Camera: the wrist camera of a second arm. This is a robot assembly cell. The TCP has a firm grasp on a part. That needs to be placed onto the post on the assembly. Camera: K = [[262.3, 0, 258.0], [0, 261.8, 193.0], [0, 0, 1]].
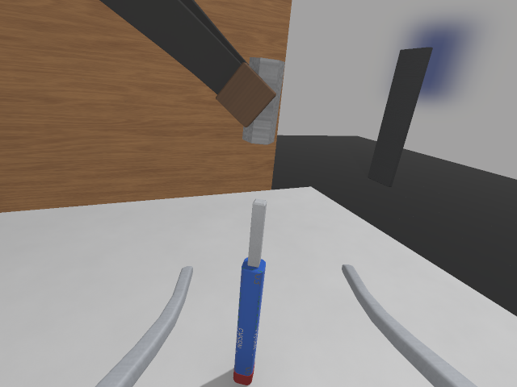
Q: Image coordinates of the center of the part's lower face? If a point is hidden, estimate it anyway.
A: (258, 141)
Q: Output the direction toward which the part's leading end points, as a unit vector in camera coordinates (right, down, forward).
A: [-0.12, 0.91, 0.40]
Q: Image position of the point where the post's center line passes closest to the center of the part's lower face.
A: (265, 141)
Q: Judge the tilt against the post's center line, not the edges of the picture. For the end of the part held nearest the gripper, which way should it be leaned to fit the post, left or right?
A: left
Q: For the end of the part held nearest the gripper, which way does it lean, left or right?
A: right
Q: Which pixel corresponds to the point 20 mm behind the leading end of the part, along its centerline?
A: (263, 95)
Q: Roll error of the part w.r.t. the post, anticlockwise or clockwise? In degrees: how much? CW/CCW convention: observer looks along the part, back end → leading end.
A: Anticlockwise, 17°
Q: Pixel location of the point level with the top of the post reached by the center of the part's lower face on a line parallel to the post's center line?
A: (253, 200)
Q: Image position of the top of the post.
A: (259, 201)
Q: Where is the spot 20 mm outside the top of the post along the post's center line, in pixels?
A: (263, 162)
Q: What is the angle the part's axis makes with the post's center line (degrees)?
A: 2°
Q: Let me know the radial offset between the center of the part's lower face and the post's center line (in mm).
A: 3.5 mm
